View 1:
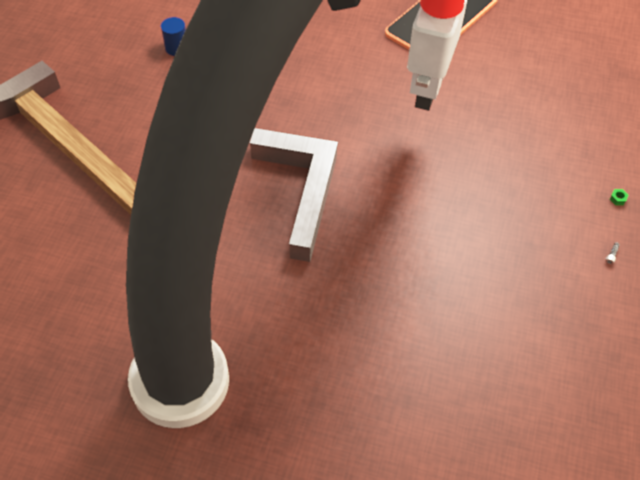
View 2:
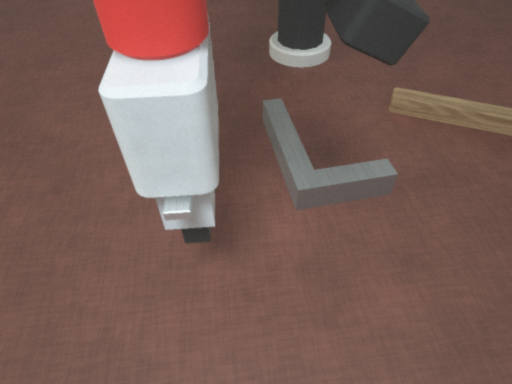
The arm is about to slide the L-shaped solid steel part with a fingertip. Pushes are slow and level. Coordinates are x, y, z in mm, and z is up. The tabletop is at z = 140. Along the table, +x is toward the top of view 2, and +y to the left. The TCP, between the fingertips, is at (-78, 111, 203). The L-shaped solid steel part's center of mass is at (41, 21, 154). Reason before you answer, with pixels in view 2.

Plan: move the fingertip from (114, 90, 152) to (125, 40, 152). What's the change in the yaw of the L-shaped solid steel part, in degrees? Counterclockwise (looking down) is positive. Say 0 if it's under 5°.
Center of mass: (308, 159)
Path: (240, 117) to (284, 111)
Looking along the push, its line passes 86 mm left of the center of mass.
Pushing on the left turns it clockwise.
Answer: -18
